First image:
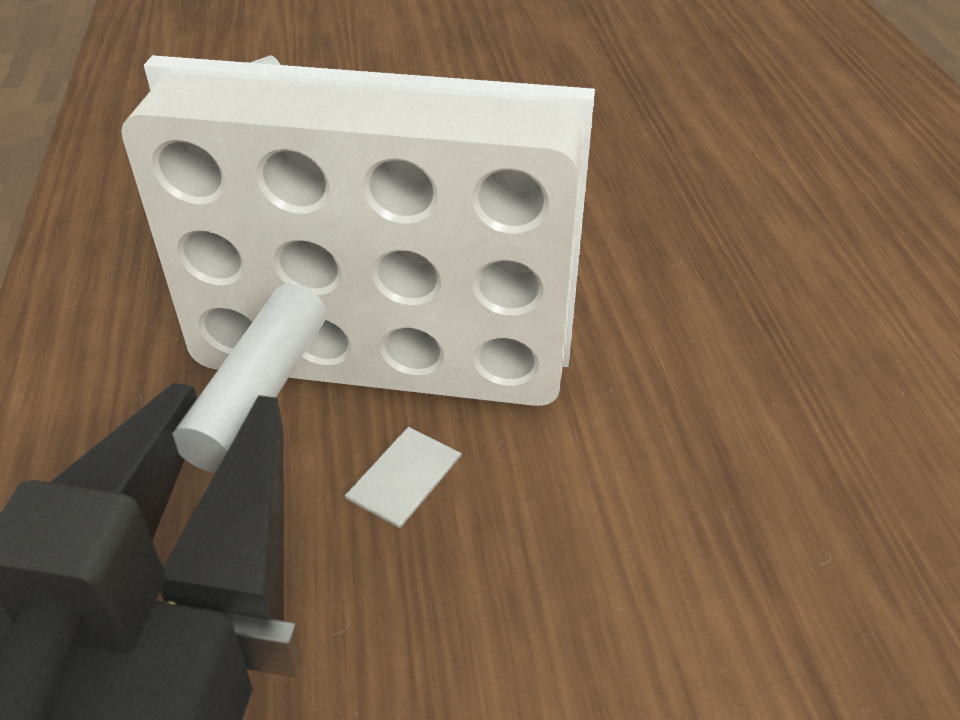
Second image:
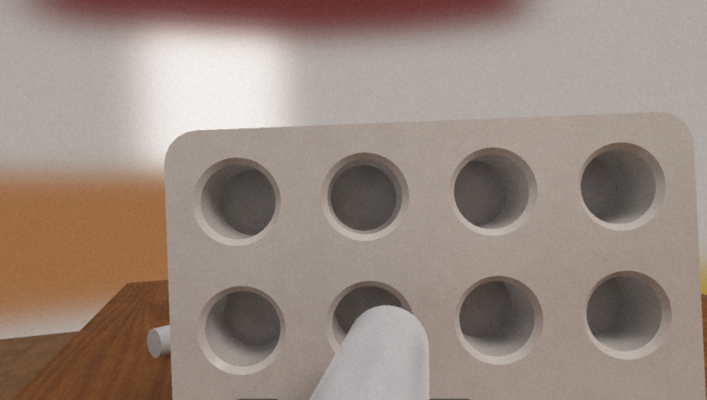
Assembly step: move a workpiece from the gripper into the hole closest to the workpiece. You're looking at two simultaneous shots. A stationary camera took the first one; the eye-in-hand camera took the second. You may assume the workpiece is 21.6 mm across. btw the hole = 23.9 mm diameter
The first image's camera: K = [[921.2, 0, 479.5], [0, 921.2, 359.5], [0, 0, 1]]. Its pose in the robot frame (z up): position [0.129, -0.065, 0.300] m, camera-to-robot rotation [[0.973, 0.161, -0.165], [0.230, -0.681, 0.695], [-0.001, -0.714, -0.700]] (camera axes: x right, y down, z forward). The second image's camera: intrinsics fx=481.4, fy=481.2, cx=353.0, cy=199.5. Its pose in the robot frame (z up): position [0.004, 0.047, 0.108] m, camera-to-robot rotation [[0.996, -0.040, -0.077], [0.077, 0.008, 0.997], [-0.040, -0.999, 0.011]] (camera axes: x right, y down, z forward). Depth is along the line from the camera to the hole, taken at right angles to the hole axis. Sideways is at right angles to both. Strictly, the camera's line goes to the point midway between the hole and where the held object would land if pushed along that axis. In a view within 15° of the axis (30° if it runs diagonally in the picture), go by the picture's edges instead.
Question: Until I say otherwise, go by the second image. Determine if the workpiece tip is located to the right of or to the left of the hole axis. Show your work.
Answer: Tip at (387, 345), hole at (370, 325)
Gap along the axis ≈ 22.2 mm
Pushed straight in, it lands at (382, 325)
Its miss has a component of 12.6 px to the right
Scale that way ≈ 3.2 px/mm
Offset = 12.6 / 3.2 = 3.9 mm
Answer: Right
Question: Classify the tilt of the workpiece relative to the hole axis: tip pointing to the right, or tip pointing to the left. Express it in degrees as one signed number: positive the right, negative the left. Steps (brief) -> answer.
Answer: Tip at (387, 345)
30 mm back along its center line: (376, 390)
If it were straight, that would be at (398, 388)
The difference has a component of 22.0 px to the left
At about 4.9 px/mm, that's 22.0 / 4.9 = 4.5 mm
Its tail end leans asin(4.5 / 30) = 9° that way, so its tip points to the right
Answer: 9
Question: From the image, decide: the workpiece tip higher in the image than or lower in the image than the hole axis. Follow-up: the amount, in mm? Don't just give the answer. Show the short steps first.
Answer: Tip at (387, 345), hole at (370, 325)
Gap along the axis ≈ 22.2 mm
Pushed straight in, it lands at (382, 325)
Its miss has a component of 0.2 px toward the top of the picture
Scale that way ≈ 3.21 px/mm
Offset = 0.2 / 3.21 = 0.1 mm
Answer: 0.1 mm higher
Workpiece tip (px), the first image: (300, 305)
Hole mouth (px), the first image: (307, 268)
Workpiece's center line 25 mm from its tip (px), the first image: (270, 349)
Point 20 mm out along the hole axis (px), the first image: (292, 300)
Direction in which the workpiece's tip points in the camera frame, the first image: [0.30, -0.68, 0.67]
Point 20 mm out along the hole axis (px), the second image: (372, 343)
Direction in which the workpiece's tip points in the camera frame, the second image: [0.15, -0.01, 0.99]
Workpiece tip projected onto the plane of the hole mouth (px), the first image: (316, 269)
